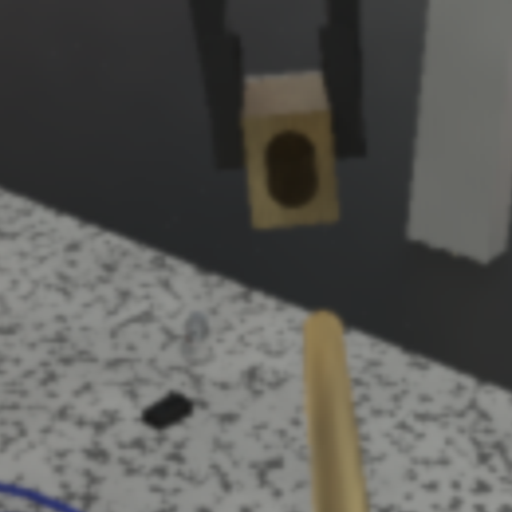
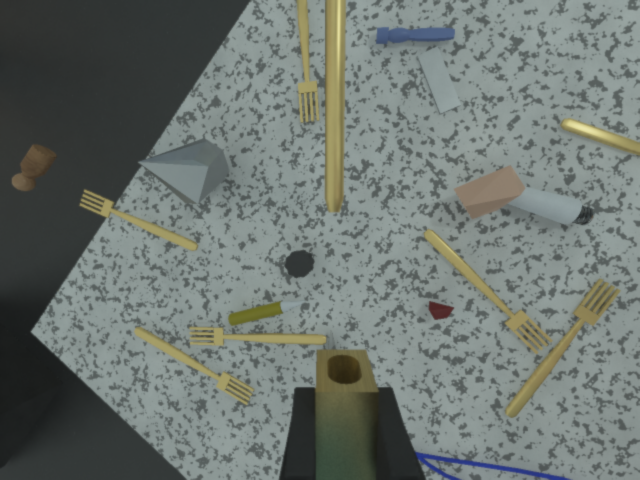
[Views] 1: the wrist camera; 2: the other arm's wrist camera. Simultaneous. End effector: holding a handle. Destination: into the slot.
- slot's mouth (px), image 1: (291, 169)
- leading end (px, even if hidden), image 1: (321, 336)
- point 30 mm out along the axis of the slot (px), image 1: (294, 219)
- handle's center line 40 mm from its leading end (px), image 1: (336, 479)
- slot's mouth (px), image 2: (343, 368)
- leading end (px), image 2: (334, 212)
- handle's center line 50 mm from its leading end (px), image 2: (335, 28)
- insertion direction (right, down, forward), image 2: [0.00, 0.99, 0.15]
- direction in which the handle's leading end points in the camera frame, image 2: [0.00, 0.99, 0.15]
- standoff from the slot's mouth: 42 mm
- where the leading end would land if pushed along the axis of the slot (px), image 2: (333, 343)
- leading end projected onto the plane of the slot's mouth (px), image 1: (311, 244)
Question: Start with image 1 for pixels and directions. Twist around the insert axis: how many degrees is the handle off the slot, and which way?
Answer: 5°, clockwise
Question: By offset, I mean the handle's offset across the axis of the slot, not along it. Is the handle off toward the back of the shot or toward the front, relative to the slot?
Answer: Toward the back
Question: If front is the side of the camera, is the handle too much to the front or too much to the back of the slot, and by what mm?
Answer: Too much to the back, 14 mm.
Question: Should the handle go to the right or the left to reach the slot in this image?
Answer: The left
